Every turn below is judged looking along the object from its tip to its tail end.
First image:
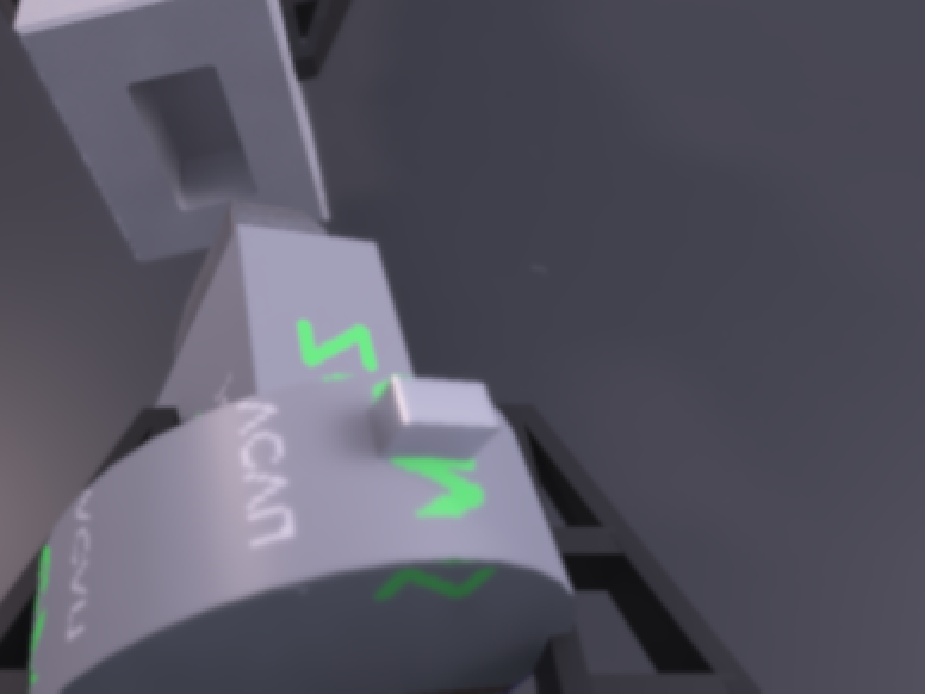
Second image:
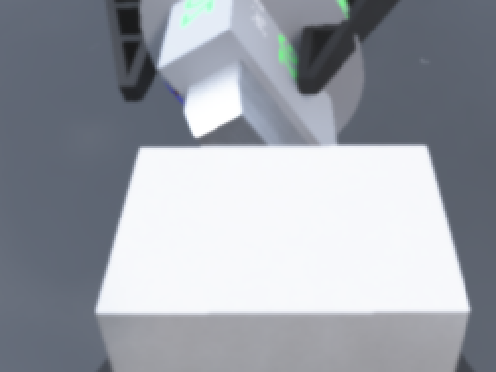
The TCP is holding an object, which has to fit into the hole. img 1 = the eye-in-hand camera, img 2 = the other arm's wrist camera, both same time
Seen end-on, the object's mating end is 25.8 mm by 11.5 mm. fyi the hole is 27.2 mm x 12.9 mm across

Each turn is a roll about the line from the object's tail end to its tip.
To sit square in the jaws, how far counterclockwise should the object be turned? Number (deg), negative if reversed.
-23

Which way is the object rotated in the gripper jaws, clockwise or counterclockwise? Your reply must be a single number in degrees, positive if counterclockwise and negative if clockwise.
23
